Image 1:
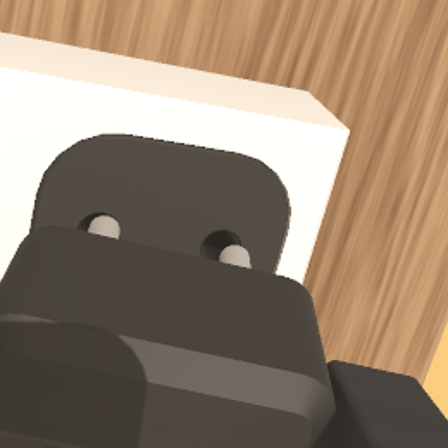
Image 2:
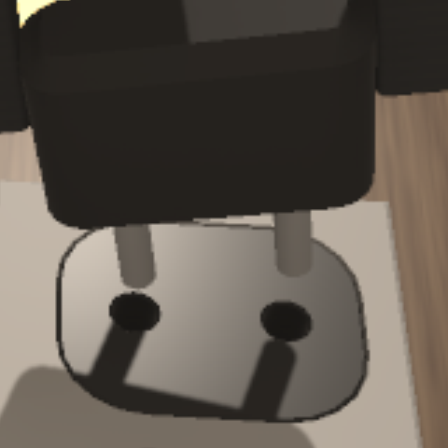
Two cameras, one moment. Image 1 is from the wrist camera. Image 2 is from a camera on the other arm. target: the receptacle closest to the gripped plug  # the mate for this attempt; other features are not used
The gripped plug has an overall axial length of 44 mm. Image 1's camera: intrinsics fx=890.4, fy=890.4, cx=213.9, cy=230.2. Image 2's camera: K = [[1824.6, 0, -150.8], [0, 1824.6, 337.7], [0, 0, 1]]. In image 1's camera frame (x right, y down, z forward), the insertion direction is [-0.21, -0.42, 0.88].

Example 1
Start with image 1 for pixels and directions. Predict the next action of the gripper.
Tilt the gripped plug's tail end 11 degrees right and 6 degrees to the far side, pivoting on its tip. Shift the gripped plug 1.1 mm left and 2.2 mm to the far side. Then guide it straight in.

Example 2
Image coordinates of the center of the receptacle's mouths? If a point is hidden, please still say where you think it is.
(161, 240)

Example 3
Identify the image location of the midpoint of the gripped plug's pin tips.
(170, 243)

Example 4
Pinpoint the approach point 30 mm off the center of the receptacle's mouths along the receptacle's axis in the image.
(199, 347)

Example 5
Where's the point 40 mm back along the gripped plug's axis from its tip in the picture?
(151, 398)

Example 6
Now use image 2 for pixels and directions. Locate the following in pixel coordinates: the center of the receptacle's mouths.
(210, 316)

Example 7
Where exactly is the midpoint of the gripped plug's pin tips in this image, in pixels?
(215, 272)

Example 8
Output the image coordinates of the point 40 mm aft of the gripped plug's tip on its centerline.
(193, 40)

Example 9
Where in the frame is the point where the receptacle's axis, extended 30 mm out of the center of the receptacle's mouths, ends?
(252, 155)

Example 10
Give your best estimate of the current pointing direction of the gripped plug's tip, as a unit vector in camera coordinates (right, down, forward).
[0.22, 0.59, 0.78]

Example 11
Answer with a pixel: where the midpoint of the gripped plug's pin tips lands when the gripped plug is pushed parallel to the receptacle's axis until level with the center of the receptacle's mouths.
(208, 301)

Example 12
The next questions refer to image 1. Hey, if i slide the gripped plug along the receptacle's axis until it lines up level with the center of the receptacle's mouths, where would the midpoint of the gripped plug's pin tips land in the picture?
(163, 226)

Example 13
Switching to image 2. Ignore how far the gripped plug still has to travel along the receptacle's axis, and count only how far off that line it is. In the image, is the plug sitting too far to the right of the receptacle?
No

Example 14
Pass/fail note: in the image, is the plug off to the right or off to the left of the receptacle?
Off to the left

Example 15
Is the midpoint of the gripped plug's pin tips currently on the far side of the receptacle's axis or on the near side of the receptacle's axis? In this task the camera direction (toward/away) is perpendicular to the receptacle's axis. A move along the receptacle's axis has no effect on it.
far side

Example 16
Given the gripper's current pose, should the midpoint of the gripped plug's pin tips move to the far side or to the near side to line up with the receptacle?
near side
